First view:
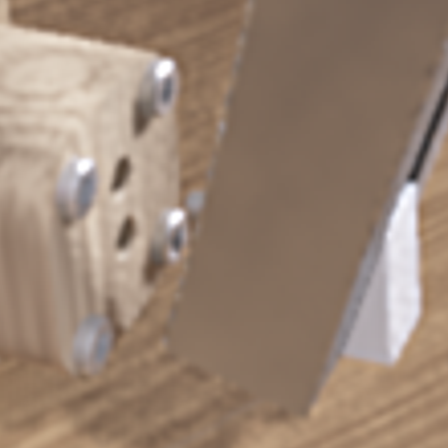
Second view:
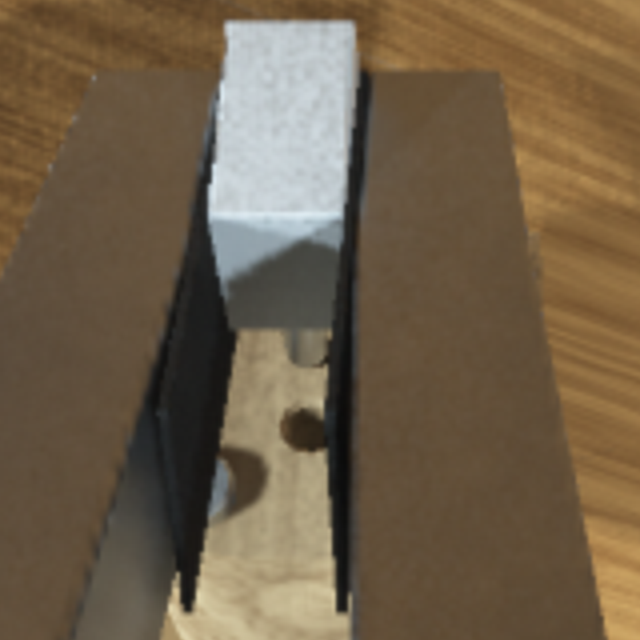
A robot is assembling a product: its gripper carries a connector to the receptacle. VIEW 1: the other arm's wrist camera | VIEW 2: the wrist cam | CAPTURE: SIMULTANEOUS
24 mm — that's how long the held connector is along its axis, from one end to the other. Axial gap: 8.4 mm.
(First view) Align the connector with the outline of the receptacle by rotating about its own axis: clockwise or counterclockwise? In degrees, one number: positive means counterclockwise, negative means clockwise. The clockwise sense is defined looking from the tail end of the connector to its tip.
-0.1

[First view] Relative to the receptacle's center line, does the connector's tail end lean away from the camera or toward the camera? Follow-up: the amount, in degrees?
toward, 1.4°

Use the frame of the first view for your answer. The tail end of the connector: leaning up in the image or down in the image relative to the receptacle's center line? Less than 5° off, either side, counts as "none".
none
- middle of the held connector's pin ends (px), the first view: [194, 235]
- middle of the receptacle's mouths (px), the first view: [123, 208]
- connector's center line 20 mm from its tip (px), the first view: [366, 267]
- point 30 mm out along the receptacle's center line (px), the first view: [381, 263]
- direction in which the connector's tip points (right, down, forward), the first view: [-0.93, -0.12, 0.35]
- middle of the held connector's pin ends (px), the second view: [308, 306]
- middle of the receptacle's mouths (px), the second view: [315, 382]
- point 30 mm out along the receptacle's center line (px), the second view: [284, 145]
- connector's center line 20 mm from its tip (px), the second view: [288, 150]
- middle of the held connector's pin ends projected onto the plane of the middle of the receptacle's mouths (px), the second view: [316, 366]
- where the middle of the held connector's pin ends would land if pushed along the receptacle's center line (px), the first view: [124, 220]
